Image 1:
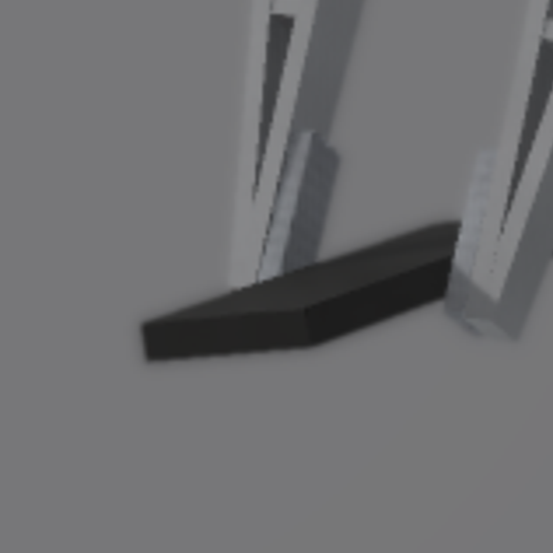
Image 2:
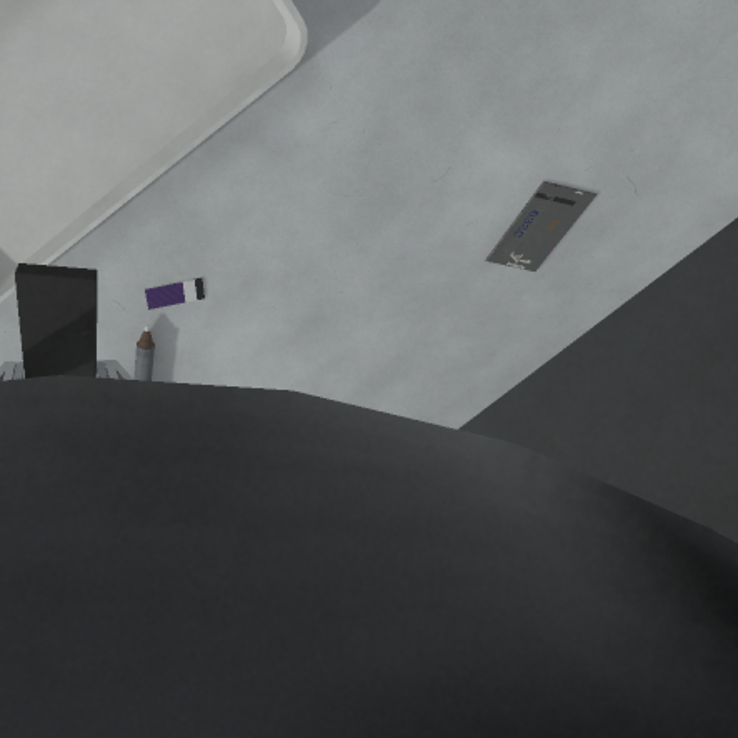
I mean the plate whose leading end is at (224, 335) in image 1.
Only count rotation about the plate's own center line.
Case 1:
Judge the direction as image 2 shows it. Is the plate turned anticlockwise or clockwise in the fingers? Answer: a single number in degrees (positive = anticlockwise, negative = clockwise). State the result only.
-12
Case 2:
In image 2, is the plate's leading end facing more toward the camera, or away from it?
Away
